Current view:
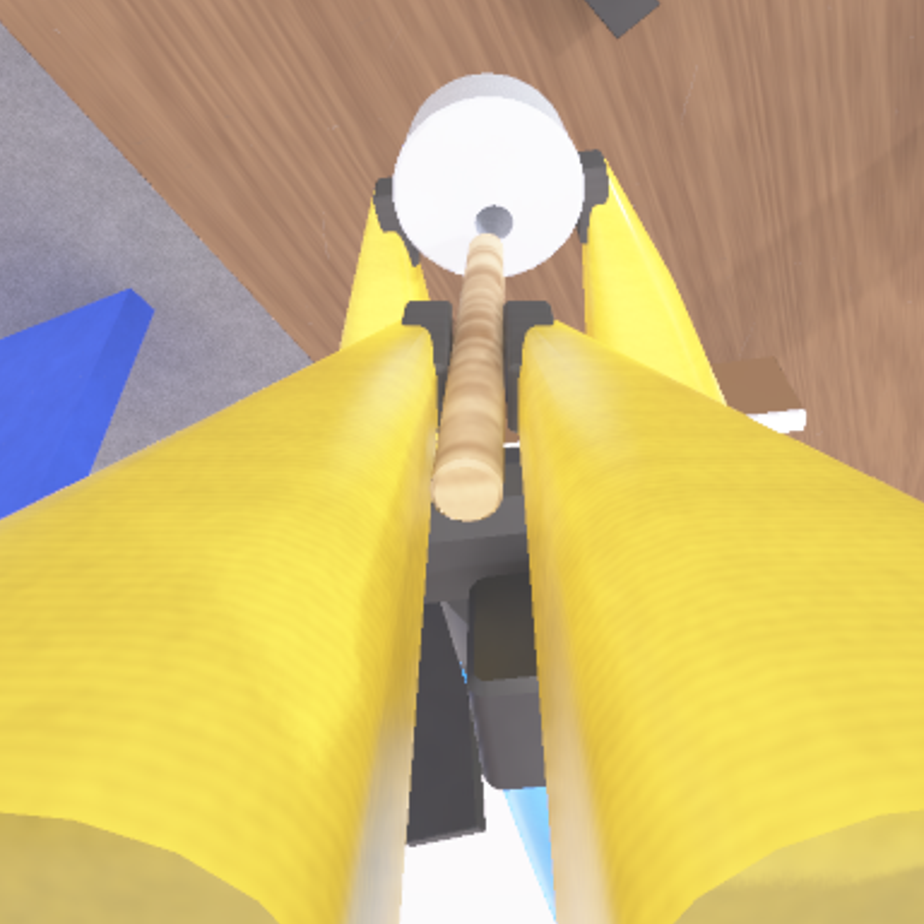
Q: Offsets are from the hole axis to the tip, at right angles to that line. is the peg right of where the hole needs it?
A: no
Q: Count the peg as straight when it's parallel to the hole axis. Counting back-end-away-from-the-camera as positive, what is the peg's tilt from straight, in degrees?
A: -5 degrees
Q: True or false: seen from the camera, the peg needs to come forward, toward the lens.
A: True
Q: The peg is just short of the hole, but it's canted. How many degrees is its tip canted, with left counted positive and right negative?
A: -2°
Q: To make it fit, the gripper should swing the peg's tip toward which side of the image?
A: Left
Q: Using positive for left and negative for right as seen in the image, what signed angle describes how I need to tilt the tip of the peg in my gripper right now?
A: 2°
